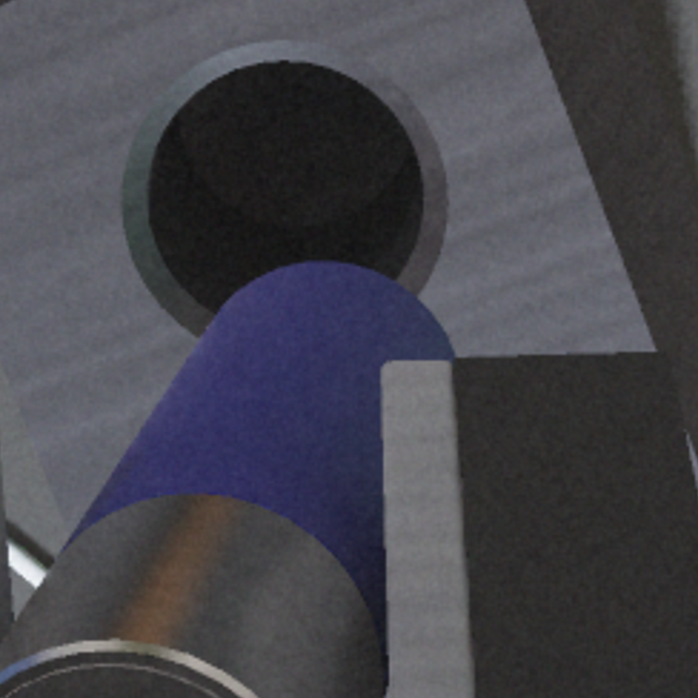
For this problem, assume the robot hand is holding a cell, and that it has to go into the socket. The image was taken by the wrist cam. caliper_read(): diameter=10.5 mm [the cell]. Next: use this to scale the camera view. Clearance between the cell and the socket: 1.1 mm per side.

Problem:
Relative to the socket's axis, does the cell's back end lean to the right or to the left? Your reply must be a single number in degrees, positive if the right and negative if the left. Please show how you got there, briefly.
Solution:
Tip at (328, 393)
30 mm back along its center line: (206, 659)
If it were straight, that would be at (315, 661)
The difference has a component of 108.6 px to the left
At about 34.59 px/mm, that's 108.6 / 34.59 = 3.1 mm
Its back end leans asin(3.1 / 30) = 6° that way, so its tip points to the right
Answer: -6
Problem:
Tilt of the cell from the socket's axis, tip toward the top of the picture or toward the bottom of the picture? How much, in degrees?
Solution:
0°
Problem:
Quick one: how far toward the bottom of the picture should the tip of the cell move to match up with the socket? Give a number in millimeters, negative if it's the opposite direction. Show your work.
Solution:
Tip at (328, 393), socket at (284, 202)
Gap along the axis ≈ 21.5 mm
Pushed straight in, it lands at (334, 270)
Its miss has a component of 67.9 px toward the bottom of the picture
Scale that way ≈ 21.85 px/mm
Offset = 67.9 / 21.85 = 3.1 mm
Answer: -3.1
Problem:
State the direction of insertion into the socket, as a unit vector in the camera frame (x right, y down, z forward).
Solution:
[0.04, -0.09, 1.00]
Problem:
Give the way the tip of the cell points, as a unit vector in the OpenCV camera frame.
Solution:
[0.14, -0.09, 0.99]
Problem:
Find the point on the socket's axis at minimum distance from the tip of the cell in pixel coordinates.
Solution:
(269, 313)
